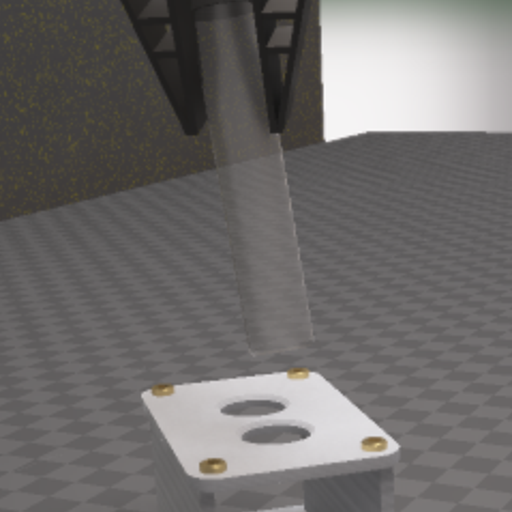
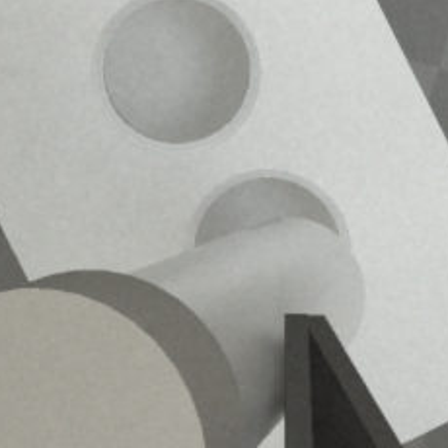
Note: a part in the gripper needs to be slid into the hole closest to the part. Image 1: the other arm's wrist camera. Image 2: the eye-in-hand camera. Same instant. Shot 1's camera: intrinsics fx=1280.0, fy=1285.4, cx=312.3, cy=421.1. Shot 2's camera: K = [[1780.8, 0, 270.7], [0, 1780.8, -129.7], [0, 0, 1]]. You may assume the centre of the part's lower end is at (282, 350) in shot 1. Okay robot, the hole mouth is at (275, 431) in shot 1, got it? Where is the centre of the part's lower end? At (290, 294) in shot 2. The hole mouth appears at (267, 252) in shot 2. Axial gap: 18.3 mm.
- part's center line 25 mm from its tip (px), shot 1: (262, 235)
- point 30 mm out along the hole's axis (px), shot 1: (268, 298)
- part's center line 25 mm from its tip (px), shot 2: (243, 326)
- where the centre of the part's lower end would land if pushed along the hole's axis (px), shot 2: (288, 244)
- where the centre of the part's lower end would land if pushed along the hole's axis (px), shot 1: (286, 430)
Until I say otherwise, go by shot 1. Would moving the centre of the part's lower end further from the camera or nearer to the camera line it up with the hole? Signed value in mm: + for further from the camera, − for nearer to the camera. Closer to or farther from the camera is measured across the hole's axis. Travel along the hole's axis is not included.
-0.3
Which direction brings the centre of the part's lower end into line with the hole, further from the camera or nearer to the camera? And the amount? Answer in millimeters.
0.3 mm nearer
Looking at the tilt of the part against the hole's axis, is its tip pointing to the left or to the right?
right
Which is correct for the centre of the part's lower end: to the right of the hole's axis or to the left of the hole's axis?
right
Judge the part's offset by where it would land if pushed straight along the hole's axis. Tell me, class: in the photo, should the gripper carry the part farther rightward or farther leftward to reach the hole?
It should carry it farther leftward.
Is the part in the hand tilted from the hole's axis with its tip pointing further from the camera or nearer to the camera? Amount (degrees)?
11.8 degrees nearer
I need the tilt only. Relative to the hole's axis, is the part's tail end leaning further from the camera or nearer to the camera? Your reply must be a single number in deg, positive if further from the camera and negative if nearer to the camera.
11.8
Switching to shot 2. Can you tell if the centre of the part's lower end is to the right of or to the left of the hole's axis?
right
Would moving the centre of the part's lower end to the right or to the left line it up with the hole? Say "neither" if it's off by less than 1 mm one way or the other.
left
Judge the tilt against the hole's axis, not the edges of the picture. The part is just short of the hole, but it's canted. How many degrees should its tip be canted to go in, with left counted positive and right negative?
+9.3°
